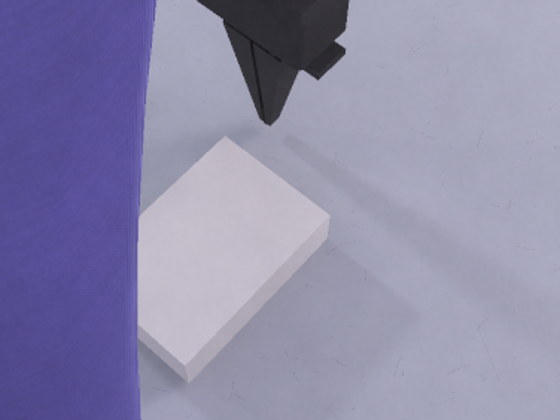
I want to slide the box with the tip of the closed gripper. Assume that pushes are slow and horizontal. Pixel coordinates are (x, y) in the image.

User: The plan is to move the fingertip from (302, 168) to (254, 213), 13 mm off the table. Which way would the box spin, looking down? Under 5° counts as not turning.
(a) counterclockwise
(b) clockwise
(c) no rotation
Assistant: c
